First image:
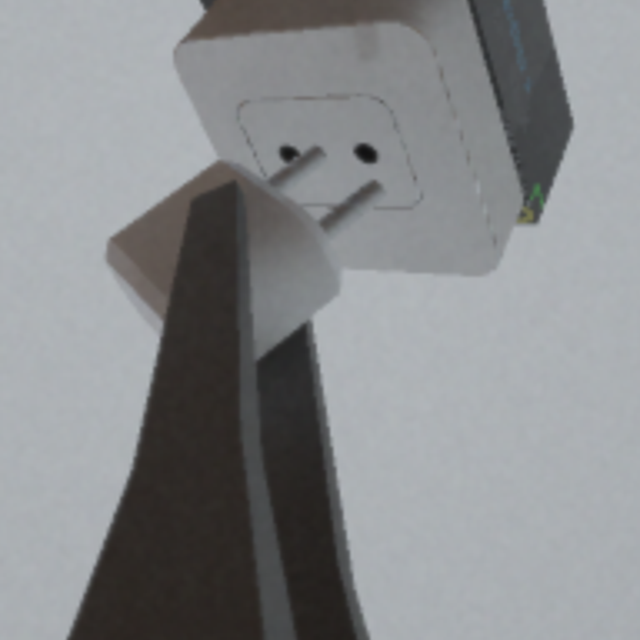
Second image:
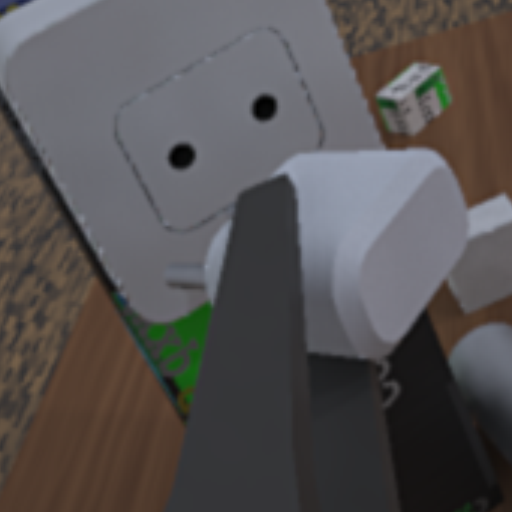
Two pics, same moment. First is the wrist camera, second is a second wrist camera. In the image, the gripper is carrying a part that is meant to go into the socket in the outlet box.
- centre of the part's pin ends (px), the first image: (349, 168)
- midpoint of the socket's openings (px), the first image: (327, 154)
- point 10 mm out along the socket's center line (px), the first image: (308, 184)
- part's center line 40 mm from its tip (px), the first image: (183, 295)
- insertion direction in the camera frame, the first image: [0.43, -0.63, 0.65]
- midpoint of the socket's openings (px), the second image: (223, 131)
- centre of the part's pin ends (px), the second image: (202, 243)
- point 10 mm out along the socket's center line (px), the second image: (242, 146)
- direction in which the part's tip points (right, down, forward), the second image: [-0.78, 0.03, 0.63]
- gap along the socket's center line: 17 mm
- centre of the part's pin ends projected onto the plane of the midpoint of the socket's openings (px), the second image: (173, 212)
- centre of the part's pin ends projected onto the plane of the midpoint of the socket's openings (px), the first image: (380, 116)
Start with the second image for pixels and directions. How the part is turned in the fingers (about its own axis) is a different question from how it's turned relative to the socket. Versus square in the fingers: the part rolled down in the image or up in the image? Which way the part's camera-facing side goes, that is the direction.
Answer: up
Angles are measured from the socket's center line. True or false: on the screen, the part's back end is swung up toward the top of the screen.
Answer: True
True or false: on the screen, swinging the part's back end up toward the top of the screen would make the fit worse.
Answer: True
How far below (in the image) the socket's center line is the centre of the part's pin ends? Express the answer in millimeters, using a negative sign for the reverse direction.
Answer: 15
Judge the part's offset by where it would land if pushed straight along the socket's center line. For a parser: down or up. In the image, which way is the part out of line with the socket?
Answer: down
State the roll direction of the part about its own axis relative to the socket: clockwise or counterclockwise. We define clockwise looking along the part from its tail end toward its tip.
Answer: clockwise
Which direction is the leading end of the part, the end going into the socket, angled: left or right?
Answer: left
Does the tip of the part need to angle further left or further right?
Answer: Further right
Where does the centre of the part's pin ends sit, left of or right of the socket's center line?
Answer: left
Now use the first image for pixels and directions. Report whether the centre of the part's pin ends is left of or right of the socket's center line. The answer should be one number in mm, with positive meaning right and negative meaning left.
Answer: 5
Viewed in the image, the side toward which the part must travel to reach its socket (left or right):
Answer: Left
